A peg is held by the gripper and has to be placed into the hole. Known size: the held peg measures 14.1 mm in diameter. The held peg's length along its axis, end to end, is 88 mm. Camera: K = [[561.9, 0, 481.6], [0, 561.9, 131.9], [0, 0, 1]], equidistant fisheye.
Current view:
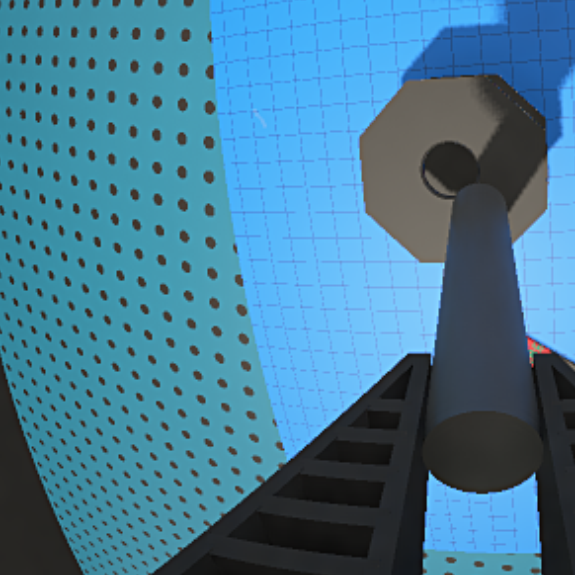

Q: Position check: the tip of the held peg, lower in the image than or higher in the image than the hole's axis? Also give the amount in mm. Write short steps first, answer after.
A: Tip at [479, 209], hole at [449, 170]
Gap along the axis ≈ 1.2 mm
Pushed straight in, it lands at [479, 208]
Its miss has a component of 36.8 px toward the bottom of the picture
Scale that way ≈ 3.75 px/mm
Offset = 36.8 / 3.75 = 9.8 mm
So: 9.8 mm lower

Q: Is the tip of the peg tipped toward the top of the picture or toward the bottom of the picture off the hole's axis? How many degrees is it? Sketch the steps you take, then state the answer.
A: Tip at [479, 209]
50 mm back along its center line: [480, 302]
If it were straight, that would be at [443, 282]
The difference has a component of 19.2 px toward the bottom of the picture
At about 5.21 px/mm, that's 19.2 / 5.21 = 3.7 mm
Its rear end leans asin(3.7 / 50) = 4° that way, so its tip points toward the top of the picture
So: 4° up

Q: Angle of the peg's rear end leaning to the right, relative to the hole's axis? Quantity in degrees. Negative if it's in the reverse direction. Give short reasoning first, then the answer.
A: Tip at [479, 209]
50 mm back along its center line: [480, 302]
If it were straight, that would be at [443, 282]
The difference has a component of 36.6 px to the right
At about 5.69 px/mm, that's 36.6 / 5.69 = 6.4 mm
Its rear end leans asin(6.4 / 50) = 7° that way, so its tip points to the left
So: +7
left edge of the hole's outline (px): [422, 169]
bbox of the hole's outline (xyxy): [422, 142, 477, 197]
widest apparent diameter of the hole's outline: 56 px
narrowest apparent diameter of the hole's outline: 54 px
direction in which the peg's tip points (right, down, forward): [-0.01, -0.20, 0.98]
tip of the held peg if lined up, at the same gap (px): [448, 171]
